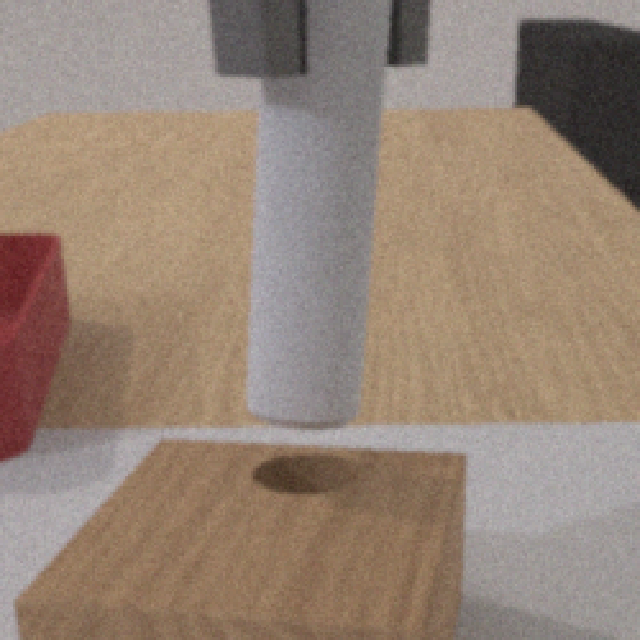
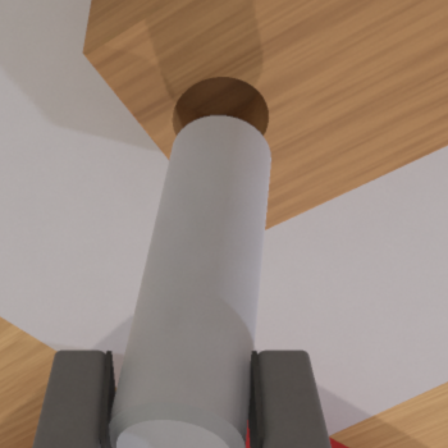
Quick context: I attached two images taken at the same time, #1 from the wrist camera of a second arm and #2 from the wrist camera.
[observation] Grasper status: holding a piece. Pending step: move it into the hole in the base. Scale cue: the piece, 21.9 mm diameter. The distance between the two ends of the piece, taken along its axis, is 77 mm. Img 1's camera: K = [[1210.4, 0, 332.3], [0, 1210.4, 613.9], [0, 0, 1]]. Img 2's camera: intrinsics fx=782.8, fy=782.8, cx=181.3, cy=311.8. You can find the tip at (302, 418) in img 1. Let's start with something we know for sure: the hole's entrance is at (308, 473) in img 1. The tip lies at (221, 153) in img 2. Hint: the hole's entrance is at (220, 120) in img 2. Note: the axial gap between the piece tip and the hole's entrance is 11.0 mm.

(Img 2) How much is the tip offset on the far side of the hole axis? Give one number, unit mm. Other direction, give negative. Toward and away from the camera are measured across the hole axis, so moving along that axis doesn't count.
1.2

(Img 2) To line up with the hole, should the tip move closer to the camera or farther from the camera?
Closer

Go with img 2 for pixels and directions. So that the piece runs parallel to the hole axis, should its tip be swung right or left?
Left

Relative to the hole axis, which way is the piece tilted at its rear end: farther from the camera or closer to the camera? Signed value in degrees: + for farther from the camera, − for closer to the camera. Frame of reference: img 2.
0.0

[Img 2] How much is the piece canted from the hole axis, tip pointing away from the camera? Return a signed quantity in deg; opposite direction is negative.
0.0

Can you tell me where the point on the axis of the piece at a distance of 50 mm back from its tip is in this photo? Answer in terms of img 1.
(318, 143)

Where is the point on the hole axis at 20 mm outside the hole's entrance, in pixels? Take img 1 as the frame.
(305, 374)

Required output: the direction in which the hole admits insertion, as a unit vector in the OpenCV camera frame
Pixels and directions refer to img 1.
[0.01, 0.89, 0.46]

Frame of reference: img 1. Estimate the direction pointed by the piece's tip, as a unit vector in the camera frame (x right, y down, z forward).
[-0.07, 0.93, 0.37]

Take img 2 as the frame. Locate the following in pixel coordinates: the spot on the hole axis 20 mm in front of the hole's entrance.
(223, 174)

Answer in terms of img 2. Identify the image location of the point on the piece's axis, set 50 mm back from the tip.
(194, 322)

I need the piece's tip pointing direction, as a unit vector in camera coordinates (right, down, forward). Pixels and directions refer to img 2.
[0.13, -0.74, 0.66]

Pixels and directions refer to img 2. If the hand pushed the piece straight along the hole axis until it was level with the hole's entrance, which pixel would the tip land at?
(220, 124)

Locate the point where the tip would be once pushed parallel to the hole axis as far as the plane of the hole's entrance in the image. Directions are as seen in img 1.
(304, 471)

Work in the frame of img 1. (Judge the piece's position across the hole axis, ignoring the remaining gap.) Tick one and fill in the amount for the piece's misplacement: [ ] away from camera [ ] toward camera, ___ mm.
Away from camera, 0.9 mm

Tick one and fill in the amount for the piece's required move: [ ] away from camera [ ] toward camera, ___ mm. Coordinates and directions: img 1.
Toward camera, 0.9 mm
